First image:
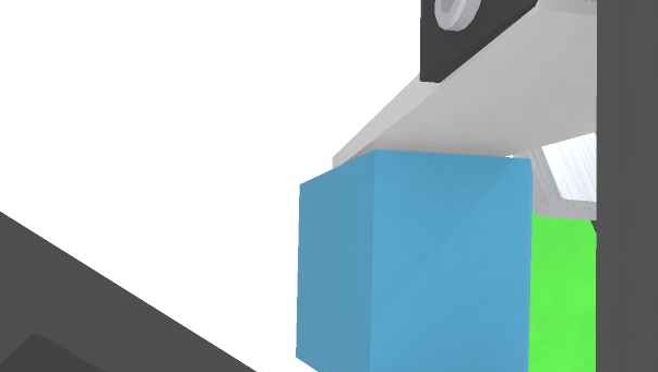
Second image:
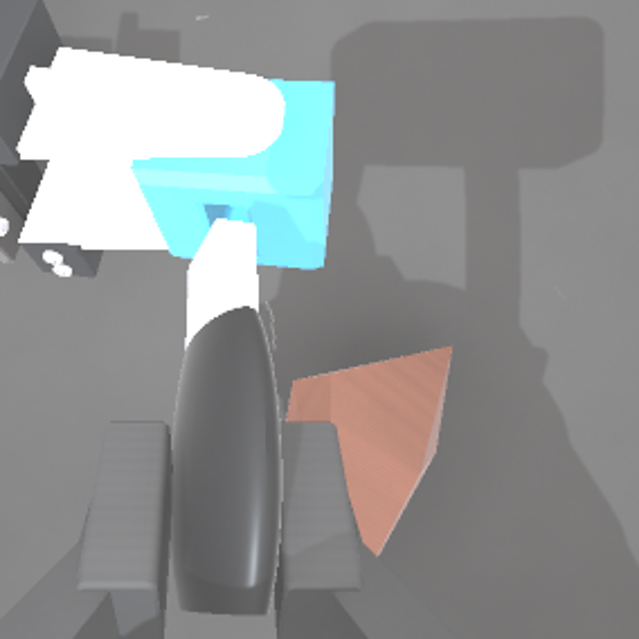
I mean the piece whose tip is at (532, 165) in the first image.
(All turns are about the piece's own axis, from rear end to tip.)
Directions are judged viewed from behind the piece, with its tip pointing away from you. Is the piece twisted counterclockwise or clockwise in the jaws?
clockwise

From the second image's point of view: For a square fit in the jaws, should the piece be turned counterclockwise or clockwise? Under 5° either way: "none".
counterclockwise

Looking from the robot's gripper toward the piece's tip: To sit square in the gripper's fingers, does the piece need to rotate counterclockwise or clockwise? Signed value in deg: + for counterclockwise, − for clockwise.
17

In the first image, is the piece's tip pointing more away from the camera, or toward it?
toward
